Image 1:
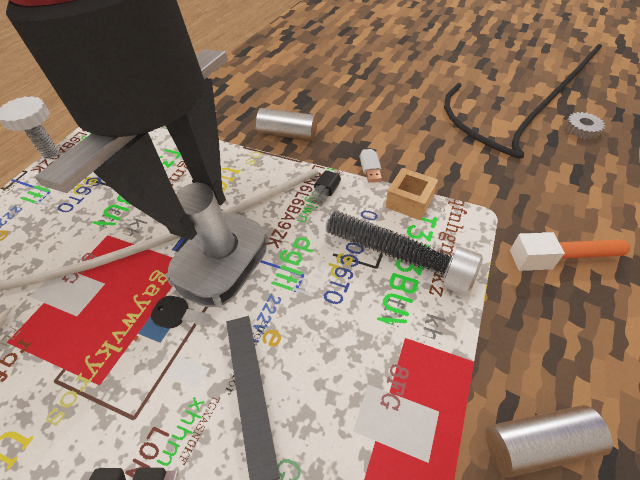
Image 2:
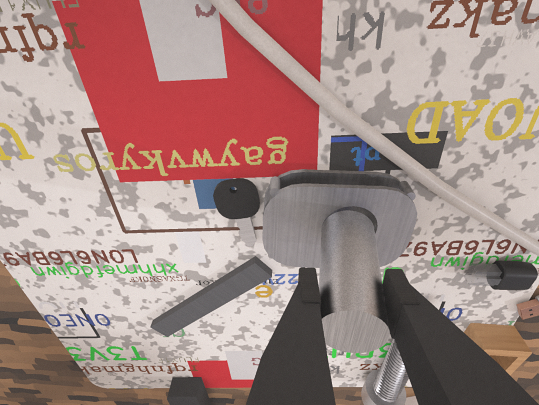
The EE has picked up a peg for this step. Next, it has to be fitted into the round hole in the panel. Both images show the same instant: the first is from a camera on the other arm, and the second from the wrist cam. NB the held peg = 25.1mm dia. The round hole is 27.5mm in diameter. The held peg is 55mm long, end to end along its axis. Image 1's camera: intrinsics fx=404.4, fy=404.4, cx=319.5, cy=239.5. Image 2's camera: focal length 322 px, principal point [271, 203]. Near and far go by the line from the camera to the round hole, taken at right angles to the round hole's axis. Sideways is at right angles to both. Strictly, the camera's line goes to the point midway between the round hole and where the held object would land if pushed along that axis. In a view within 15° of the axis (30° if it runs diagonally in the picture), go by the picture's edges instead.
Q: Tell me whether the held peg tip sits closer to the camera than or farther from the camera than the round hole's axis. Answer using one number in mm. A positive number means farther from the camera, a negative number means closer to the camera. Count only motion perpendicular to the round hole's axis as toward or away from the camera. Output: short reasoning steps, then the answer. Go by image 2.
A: Image 2: leading end at [347, 231], round hole at [349, 228]
Image 1: leading end at [217, 243], round hole at [219, 244]
Let g be the gap along the axis, d the offset away from image 2's camera, and s the offset to the right in image 2
s ≈ -1.1 mm
In image 2 it looks 0.8 mm out along the axis: 0.66 g + 0.75 d = 0.8
In image 1 it looks 0.7 mm out along the axis: 0.65 g - 0.36 d + 0.67 s = 0.7
Solving: g = 1.9 mm, d = -0.6 mm
So: -0.6
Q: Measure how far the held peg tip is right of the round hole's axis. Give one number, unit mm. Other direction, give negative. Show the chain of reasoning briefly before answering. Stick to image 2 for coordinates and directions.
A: Leading end at [347, 231], round hole at [349, 228]
Gap along the axis ≈ 1.9 mm
Pushed straight in, it lands at [346, 228]
Its miss has a component of 2.3 px left
Scale that way ≈ 2.06 px/mm
Offset = 2.3 / 2.06 = 1.1 mm
So: -1.1
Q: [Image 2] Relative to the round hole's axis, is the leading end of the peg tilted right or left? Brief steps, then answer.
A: Leading end at [347, 231]
50 mm back along its center line: [351, 319]
If it were straight, that would be at [371, 319]
The difference has a component of 19.0 px left
At about 2.8 px/mm, that's 19.0 / 2.8 = 6.8 mm
Its tail end leans asin(6.8 / 50) = 8° that way, so its leading end points right
So: Right
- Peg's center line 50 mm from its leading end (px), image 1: [196, 203]
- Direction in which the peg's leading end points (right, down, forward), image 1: [0.06, 0.52, 0.85]
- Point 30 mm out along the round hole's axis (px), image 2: [362, 274]
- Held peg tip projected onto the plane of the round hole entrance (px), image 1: [218, 245]
